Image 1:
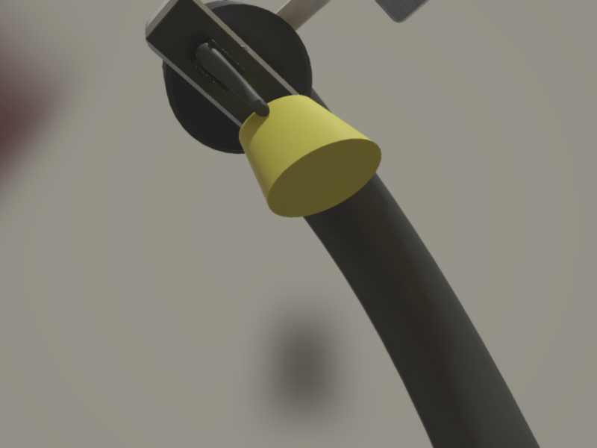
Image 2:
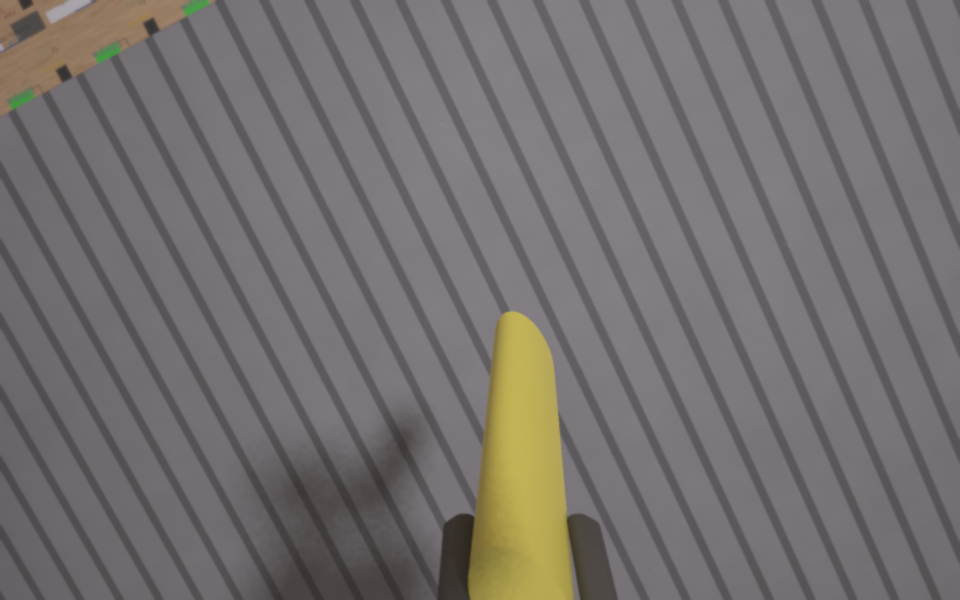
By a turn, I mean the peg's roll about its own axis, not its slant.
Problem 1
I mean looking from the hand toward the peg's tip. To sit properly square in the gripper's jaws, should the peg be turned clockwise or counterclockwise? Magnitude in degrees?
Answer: 21 degrees clockwise
